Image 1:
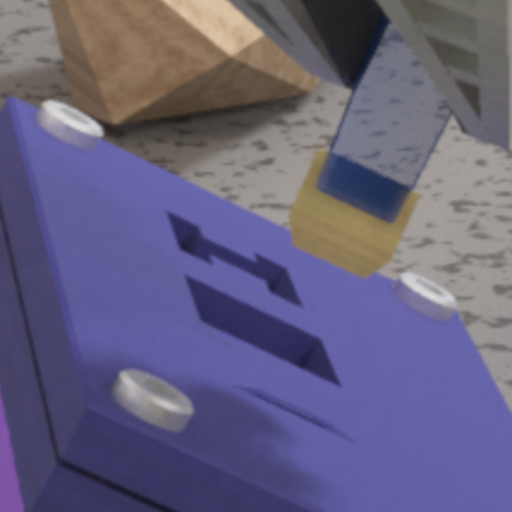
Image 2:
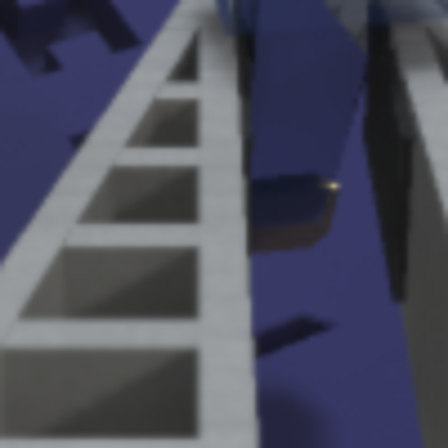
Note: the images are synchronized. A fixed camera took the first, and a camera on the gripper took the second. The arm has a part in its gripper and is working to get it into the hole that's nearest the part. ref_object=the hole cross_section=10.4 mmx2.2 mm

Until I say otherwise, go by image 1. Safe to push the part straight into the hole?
No. Swing the part's rear end 5° right, pivoting on its tip. Roll it 20° counterclockwise, as seen from its rear end. Shift the part 3 mm right and 1 mm toward the camera. Then slide it straight in.

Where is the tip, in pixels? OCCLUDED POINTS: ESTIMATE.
(330, 261)

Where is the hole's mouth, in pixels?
(293, 409)

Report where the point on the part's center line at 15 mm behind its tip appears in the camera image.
(403, 99)

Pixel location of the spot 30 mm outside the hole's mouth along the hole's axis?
(466, 99)

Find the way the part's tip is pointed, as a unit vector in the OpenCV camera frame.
[-0.42, 0.91, 0.07]

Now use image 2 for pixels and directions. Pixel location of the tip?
(271, 246)

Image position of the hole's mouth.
(282, 334)

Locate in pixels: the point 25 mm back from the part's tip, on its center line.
(309, 45)

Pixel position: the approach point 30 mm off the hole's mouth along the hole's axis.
(358, 115)

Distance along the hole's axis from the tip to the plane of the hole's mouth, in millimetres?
12 mm

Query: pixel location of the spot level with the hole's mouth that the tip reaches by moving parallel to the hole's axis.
(244, 329)

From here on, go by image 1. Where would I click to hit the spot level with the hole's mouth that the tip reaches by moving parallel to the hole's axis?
(259, 387)
